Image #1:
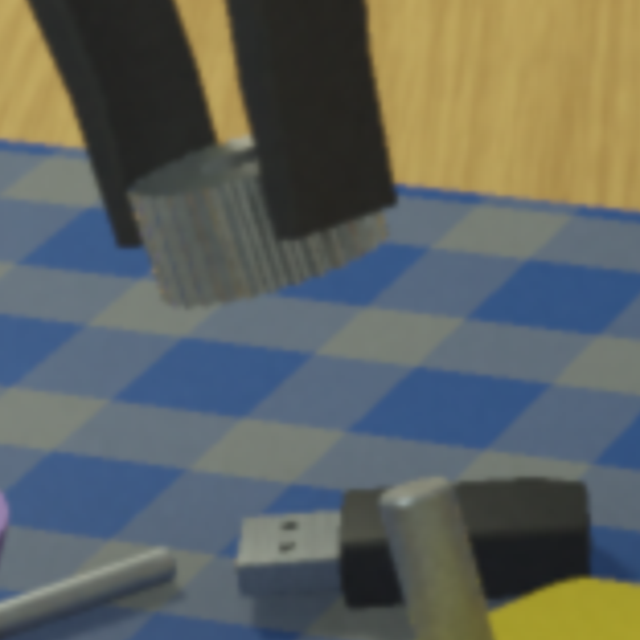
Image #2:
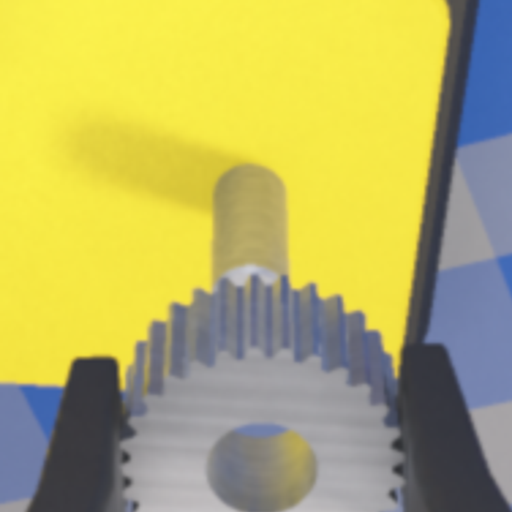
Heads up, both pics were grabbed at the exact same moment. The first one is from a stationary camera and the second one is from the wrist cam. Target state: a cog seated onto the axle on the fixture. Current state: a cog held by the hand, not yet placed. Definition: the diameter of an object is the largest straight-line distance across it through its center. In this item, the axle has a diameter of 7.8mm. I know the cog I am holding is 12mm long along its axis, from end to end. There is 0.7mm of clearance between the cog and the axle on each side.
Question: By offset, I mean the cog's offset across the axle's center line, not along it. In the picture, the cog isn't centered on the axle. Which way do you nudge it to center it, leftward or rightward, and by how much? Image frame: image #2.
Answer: Leftward, 0.9 mm

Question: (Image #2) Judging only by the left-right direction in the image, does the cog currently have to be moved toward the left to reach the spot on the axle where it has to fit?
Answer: Yes

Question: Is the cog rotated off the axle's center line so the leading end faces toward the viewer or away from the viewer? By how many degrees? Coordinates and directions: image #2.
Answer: 3° away

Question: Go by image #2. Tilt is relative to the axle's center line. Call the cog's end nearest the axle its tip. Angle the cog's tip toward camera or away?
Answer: toward

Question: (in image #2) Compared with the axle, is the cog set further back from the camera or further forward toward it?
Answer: Further forward

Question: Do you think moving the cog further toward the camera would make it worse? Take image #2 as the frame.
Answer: Yes

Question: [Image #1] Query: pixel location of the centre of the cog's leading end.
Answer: (276, 266)

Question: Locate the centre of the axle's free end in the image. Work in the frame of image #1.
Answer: (414, 488)

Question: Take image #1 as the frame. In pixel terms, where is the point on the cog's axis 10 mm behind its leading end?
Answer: (245, 172)

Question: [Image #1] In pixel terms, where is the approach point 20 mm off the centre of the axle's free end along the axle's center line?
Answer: (363, 302)

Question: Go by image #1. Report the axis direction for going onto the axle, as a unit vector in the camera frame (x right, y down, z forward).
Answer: [0.23, 0.95, 0.22]

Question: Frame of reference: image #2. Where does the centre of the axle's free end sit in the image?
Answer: (250, 302)

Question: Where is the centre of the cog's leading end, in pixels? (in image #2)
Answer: (261, 392)

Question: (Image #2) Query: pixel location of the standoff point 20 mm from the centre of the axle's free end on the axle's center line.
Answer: (250, 425)

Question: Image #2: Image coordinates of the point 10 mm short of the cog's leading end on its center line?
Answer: (261, 459)

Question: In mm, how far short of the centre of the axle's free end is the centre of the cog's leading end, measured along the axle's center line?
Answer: 26.5 mm

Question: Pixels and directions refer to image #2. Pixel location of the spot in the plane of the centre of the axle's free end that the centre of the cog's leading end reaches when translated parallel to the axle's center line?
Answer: (259, 229)

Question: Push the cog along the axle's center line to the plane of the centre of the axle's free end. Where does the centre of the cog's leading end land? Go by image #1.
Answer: (345, 516)

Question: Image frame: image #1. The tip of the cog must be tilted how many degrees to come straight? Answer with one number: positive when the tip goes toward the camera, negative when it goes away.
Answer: +2°

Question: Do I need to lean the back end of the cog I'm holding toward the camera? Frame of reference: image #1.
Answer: No.

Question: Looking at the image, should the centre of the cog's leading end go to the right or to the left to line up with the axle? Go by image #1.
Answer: right
